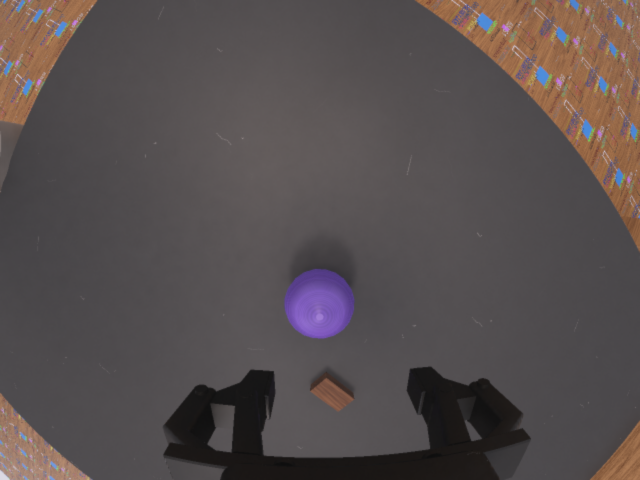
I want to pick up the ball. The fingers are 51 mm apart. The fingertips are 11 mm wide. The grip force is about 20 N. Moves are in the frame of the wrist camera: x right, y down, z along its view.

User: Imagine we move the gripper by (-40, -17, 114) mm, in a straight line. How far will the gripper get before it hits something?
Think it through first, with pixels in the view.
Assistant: Path of the gripper's tip: (342, 383) to (276, 290)
Height above the table: 138 mm to 22 mm
After 94 mm, a finger hits the ball at (325, 311).
Answer: About 94 mm

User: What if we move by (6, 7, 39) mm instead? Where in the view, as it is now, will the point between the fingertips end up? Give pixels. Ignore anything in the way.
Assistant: (348, 361)

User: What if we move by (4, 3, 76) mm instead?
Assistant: (340, 332)

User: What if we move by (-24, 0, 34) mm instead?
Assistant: (288, 351)

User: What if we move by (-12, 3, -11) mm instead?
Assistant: (309, 404)

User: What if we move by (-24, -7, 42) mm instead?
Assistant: (289, 333)

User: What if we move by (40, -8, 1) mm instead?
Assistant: (444, 355)

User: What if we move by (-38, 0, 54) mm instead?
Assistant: (266, 338)

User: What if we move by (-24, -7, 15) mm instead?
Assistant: (283, 351)
